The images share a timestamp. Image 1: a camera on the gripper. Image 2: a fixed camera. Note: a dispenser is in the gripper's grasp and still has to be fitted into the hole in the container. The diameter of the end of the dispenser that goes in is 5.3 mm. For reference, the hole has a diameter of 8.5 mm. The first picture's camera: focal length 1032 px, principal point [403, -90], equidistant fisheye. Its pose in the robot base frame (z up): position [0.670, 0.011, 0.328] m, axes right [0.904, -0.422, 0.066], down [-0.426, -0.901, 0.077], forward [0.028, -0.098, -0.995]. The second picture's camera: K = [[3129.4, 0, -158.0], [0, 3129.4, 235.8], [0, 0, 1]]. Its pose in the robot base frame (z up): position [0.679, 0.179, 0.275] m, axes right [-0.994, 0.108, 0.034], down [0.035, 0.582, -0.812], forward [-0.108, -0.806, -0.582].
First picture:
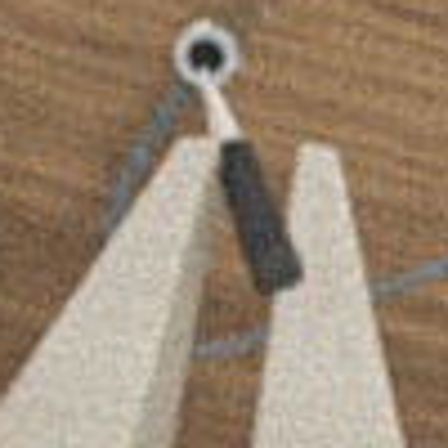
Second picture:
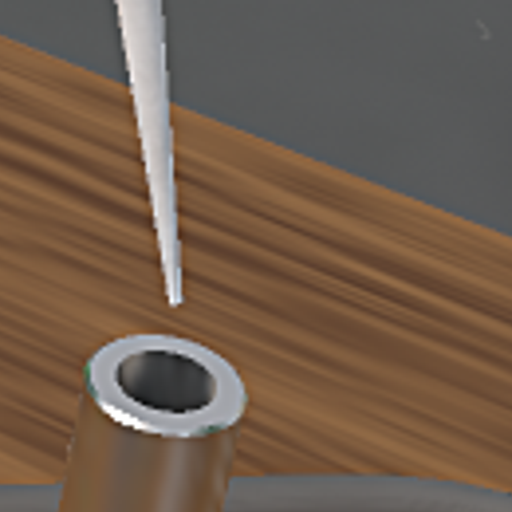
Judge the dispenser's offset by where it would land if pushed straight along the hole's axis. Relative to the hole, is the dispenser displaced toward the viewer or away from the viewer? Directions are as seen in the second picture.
Away from the viewer
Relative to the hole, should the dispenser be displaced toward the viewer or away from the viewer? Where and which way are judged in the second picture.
Toward the viewer
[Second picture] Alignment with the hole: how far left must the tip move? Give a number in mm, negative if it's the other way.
-1
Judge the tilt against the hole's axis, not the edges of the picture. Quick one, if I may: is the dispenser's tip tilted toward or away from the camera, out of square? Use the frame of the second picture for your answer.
Toward
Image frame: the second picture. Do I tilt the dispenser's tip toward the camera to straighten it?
No.
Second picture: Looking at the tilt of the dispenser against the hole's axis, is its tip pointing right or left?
Right
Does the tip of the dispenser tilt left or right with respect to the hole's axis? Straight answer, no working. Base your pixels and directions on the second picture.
Right
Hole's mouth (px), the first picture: [205, 56]
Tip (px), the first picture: [203, 71]
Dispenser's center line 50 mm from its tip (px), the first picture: [234, 159]
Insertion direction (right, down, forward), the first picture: [0.00, -0.12, 0.99]
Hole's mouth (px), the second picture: [166, 381]
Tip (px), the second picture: [175, 301]
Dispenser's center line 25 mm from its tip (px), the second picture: [142, 25]
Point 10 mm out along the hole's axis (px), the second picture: [187, 282]
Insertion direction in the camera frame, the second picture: [-0.11, 0.82, 0.56]
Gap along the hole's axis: 7 mm
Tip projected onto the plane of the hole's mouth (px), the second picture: [161, 371]
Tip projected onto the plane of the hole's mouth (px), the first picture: [209, 62]
